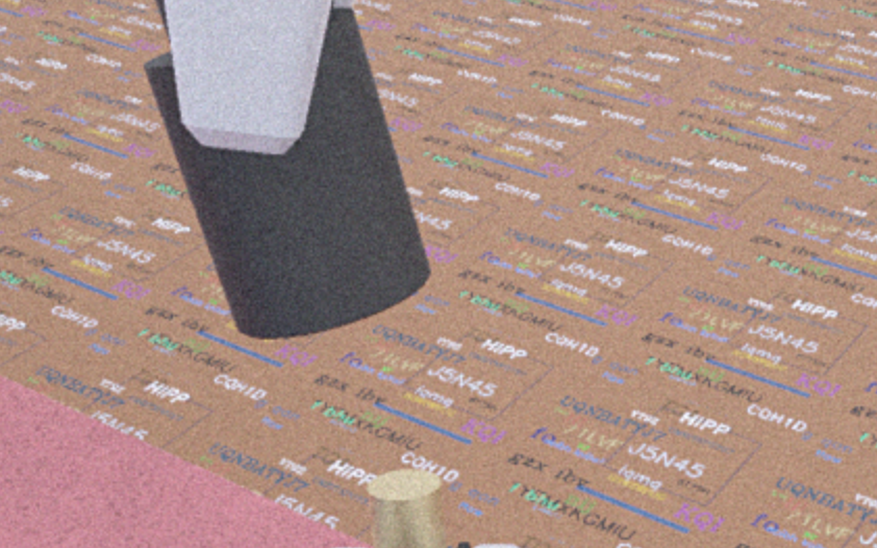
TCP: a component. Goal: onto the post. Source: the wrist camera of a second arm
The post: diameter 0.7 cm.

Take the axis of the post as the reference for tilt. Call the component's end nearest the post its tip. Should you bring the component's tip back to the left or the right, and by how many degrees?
The left, 11°

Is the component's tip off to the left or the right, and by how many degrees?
The right, 11°

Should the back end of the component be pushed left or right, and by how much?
Right, 11°

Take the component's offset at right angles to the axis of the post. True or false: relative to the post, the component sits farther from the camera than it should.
True

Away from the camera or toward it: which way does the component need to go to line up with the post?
toward

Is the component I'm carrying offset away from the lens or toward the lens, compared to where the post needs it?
It's offset away from the lens.

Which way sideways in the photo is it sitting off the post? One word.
left
